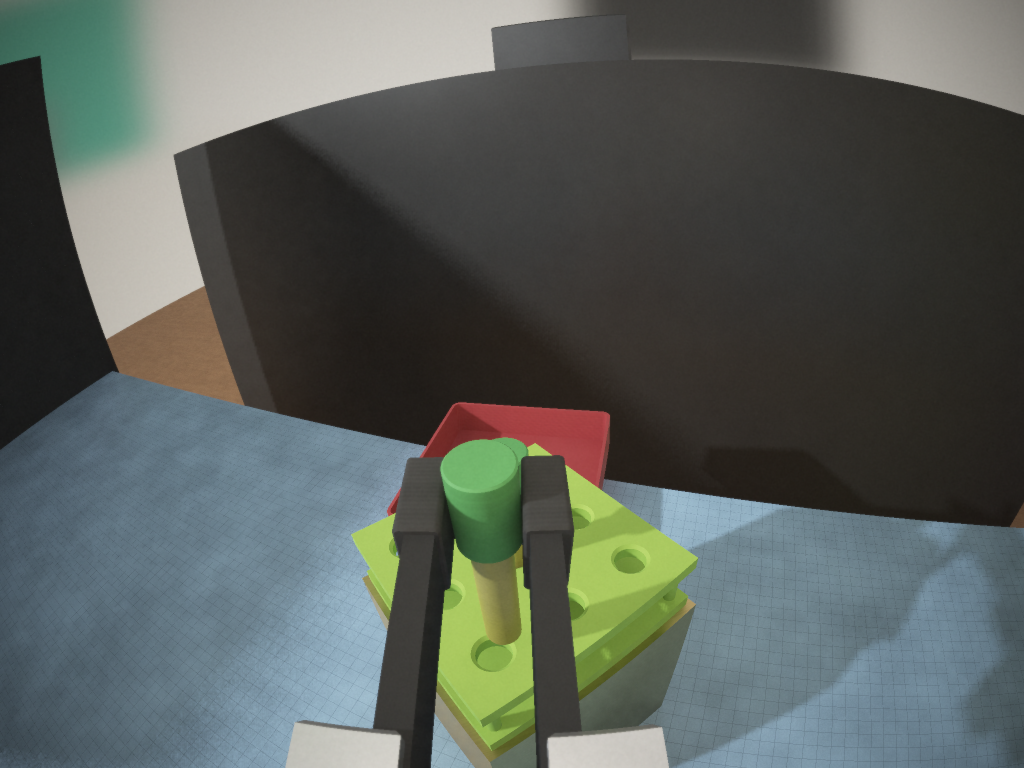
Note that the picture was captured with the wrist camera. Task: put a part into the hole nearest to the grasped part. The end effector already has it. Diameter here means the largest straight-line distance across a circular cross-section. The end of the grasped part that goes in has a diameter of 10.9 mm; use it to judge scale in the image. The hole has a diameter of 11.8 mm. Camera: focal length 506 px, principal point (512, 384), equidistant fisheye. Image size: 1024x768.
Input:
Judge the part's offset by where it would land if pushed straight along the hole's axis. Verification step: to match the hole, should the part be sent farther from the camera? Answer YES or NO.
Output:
NO
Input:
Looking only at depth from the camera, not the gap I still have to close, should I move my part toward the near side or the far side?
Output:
Toward the near side.
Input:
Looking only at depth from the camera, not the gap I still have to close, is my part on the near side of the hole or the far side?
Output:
It's on the far side.
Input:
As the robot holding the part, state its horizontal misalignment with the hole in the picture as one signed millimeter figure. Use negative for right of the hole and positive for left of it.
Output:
-4.5 mm
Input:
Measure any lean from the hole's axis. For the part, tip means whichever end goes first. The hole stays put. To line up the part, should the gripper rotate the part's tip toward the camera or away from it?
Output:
Rotate the tip 3.8° toward the camera.
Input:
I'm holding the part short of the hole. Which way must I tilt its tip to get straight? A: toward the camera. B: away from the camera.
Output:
A
